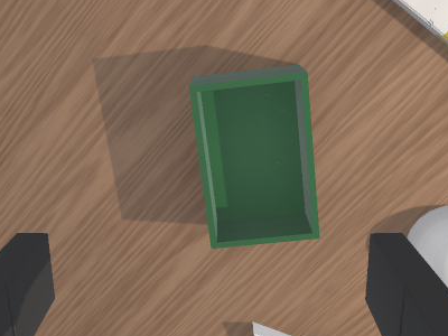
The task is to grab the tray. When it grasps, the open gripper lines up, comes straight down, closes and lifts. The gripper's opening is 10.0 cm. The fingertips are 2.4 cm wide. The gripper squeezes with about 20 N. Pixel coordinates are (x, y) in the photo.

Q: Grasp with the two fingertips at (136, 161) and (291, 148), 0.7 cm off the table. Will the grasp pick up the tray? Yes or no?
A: No
